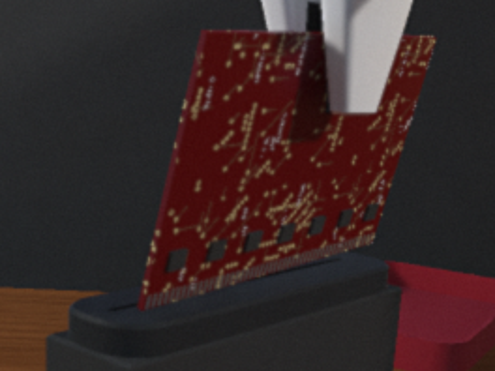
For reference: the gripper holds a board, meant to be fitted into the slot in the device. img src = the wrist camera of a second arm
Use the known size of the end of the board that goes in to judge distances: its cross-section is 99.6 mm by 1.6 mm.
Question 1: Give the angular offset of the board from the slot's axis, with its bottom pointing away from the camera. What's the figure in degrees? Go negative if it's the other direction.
12
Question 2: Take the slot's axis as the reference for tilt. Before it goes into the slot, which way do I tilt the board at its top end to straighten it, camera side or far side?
Far side
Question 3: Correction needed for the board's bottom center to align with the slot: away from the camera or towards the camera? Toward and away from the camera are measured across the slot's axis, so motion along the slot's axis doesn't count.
away
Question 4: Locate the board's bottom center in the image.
(271, 271)
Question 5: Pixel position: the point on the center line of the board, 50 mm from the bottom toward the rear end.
(320, 99)
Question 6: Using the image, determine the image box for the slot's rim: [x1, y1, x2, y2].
[113, 259, 339, 309]
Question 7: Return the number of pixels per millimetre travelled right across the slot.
3.6
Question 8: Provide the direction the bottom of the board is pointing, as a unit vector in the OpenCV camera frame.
[-0.23, 0.89, 0.40]
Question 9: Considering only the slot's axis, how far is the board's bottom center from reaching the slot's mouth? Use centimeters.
0.47 cm
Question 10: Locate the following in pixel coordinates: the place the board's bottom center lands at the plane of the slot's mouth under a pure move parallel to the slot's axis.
(270, 288)
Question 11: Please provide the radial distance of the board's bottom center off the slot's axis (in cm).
1.00 cm
